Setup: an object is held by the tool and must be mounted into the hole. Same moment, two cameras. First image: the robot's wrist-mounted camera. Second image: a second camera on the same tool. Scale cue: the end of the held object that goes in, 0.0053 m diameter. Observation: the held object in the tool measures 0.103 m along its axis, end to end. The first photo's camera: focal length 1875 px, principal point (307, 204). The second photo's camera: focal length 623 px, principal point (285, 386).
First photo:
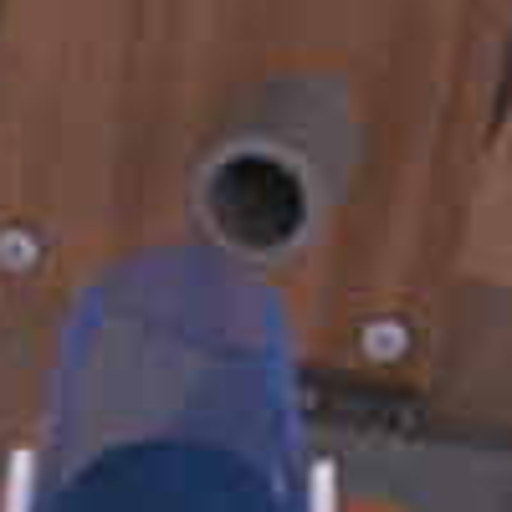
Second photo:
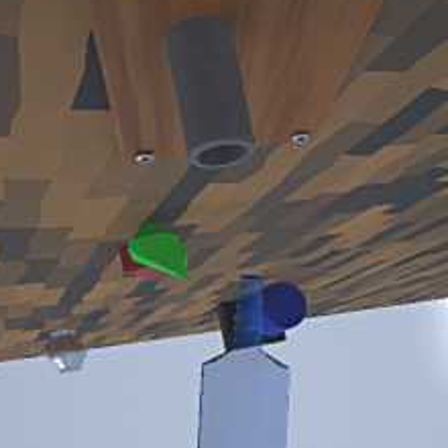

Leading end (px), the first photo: (184, 259)
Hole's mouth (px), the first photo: (256, 202)
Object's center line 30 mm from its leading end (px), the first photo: (174, 445)
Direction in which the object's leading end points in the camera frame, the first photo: [-0.04, -0.37, 0.93]
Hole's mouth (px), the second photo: (222, 155)
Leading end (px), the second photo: (250, 276)
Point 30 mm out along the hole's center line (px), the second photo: (255, 321)
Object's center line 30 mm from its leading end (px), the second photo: (242, 442)
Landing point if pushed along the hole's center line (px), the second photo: (227, 160)
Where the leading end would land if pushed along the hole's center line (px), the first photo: (248, 171)
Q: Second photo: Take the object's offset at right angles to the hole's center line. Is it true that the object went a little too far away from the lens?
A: Yes
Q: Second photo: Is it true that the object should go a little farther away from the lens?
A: No
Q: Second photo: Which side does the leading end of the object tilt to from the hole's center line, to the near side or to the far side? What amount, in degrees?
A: Far side, 1 degree
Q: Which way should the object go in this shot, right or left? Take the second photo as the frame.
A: It should go left.
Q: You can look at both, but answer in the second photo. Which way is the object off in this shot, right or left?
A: It's off to the right.
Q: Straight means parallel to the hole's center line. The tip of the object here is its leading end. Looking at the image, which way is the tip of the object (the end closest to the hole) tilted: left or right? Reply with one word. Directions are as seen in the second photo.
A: right
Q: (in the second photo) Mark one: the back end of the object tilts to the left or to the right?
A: left
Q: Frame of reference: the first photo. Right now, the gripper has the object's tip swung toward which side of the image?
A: Left
